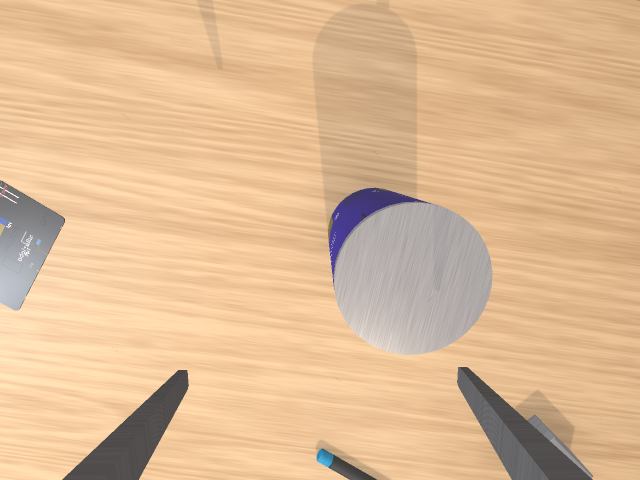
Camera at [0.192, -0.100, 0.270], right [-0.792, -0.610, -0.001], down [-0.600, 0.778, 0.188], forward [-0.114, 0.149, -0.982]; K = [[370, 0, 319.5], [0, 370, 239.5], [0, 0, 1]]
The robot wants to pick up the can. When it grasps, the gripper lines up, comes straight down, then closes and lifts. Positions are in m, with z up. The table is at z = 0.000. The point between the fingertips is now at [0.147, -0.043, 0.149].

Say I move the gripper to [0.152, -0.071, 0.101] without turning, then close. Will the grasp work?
No

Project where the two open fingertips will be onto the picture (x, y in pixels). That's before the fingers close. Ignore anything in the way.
[247, 274] and [452, 271]
